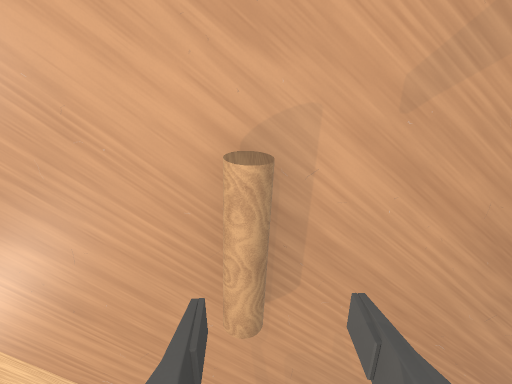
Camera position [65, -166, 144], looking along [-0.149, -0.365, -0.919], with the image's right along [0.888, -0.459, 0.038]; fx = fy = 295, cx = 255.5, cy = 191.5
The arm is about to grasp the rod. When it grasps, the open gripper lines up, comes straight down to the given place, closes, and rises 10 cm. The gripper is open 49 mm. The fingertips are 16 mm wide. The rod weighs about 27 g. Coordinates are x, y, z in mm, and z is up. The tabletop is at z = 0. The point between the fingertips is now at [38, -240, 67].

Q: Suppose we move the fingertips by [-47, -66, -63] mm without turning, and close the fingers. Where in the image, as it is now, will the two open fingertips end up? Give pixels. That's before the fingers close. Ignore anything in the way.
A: [208, 333] and [284, 331]

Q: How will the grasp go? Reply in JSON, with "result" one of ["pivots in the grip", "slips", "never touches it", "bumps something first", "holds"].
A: {"result": "never touches it"}

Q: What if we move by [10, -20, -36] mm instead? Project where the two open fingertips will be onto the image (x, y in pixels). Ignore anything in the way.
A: [255, 274] and [357, 271]

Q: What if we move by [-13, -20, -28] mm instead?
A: [212, 308] and [318, 304]

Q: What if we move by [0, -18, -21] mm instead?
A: [234, 304] and [347, 300]

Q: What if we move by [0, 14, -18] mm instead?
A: [193, 253] and [320, 250]

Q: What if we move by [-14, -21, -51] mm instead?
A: [215, 276] and [306, 273]

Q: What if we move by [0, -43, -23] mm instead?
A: [260, 337] and [364, 333]

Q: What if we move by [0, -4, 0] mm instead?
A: [213, 323] and [352, 318]

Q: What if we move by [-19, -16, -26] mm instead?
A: [195, 308] and [303, 304]
